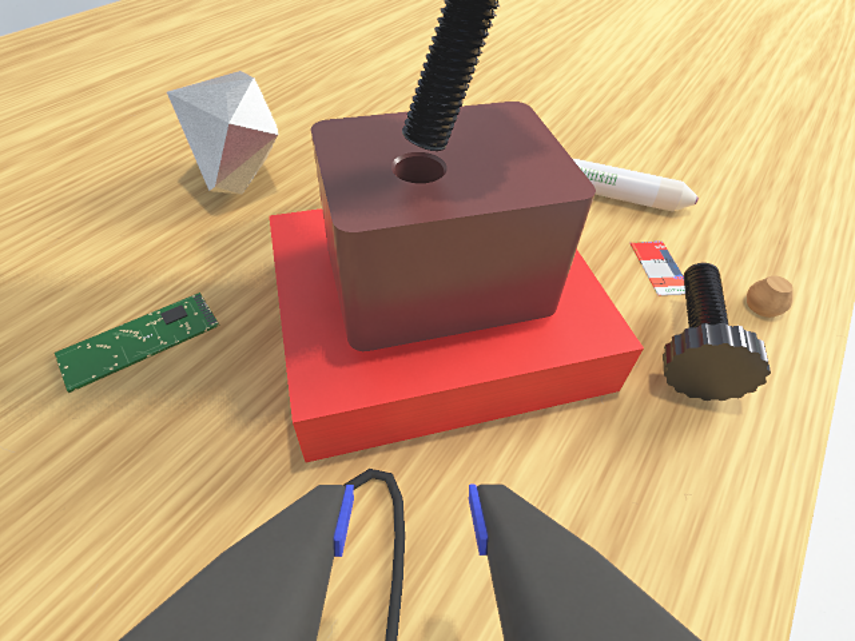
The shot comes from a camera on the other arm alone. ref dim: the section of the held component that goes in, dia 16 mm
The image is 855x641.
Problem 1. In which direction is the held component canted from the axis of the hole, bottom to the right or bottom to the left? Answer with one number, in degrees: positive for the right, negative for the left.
-17

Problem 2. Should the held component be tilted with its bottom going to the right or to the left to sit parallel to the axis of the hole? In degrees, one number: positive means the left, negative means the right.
-17

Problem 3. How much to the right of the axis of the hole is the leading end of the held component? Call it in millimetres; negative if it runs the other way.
+1.3

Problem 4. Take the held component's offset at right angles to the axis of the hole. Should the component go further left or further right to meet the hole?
left

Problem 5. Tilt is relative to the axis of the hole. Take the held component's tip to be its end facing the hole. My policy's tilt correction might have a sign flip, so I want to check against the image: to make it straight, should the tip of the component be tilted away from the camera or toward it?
The tip should be tilted away from the camera.

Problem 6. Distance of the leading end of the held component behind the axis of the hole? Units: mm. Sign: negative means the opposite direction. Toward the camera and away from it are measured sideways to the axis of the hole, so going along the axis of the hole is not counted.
-0.4
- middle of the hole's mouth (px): (419, 167)
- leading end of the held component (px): (423, 139)
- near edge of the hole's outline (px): (418, 181)
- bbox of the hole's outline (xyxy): [394, 153, 443, 181]
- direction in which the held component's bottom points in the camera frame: [-0.33, 0.72, 0.61]
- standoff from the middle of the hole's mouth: 10.6 mm
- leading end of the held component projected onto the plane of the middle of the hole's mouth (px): (422, 168)
